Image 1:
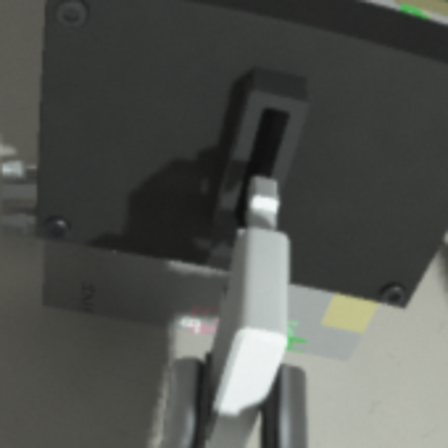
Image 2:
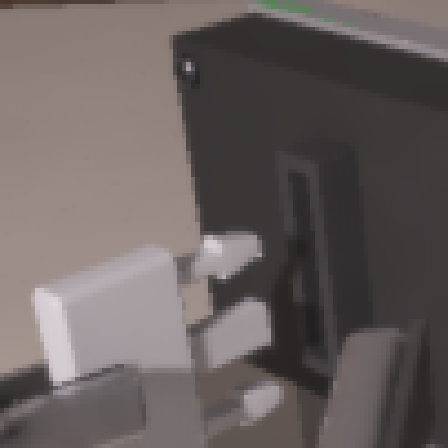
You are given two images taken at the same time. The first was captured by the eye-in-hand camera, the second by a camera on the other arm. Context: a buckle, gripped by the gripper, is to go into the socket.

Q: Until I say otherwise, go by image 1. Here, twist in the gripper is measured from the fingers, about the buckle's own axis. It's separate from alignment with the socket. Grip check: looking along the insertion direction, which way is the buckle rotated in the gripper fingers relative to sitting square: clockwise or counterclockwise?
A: Clockwise
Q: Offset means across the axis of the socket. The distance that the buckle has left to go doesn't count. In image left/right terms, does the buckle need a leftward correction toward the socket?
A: No
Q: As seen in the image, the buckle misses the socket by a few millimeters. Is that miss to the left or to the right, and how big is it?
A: To the left, 1.1 mm
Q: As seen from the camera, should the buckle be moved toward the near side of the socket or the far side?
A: near
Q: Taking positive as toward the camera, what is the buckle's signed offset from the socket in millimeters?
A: -5.6 mm
